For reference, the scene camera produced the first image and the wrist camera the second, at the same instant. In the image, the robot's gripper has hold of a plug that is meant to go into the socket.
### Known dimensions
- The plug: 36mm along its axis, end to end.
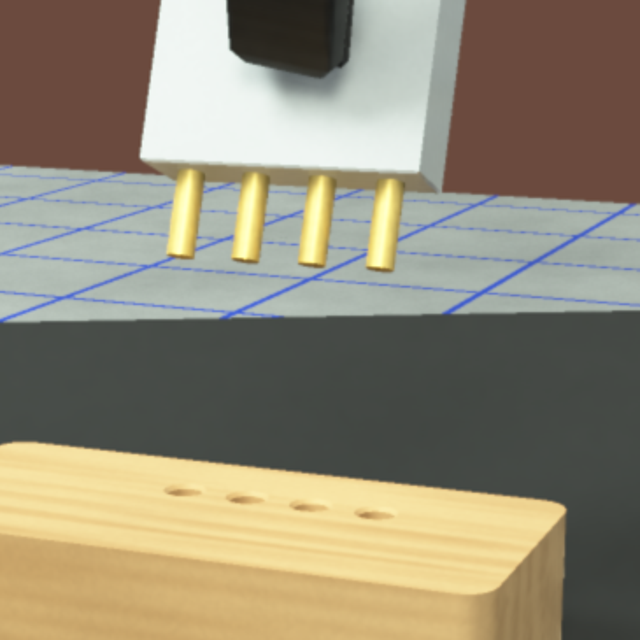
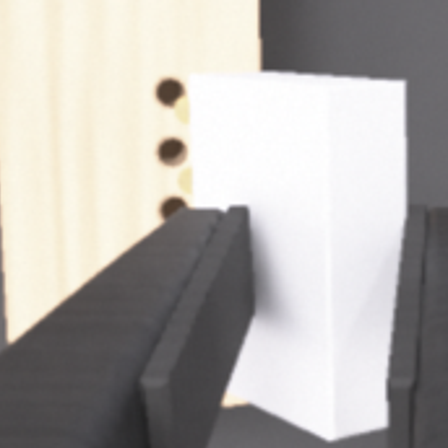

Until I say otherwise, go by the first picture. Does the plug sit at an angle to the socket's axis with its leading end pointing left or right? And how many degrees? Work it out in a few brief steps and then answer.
Leading end at (278, 262)
20 mm back along its center line: (301, 88)
If it were straight, that would be at (277, 80)
The difference has a component of 24.1 px right
At about 9.04 px/mm, that's 24.1 / 9.04 = 2.7 mm
Its tail end leans asin(2.7 / 20) = 8° that way, so its leading end points left
Answer: left, 8 degrees
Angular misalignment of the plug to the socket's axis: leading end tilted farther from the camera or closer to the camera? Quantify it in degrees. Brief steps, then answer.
If it were straight, the plug would be seen about 80° from end-on
It's seen about 100° from end-on
Its tail end leans 100 - 80 = 20° farther from the camera, so its leading end points closer to the camera
Answer: closer, 20 degrees
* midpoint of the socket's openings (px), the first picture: (278, 501)
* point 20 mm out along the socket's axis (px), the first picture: (278, 332)
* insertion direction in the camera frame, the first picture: [0.00, 0.96, 0.29]
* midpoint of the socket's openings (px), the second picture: (174, 182)
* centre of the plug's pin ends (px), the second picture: (191, 214)
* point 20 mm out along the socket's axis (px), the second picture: (186, 204)
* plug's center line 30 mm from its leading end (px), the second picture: (333, 252)
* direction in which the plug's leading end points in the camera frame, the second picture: [-0.61, -0.14, 0.78]
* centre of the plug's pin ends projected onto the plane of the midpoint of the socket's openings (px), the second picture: (174, 182)
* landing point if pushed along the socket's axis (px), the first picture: (279, 501)
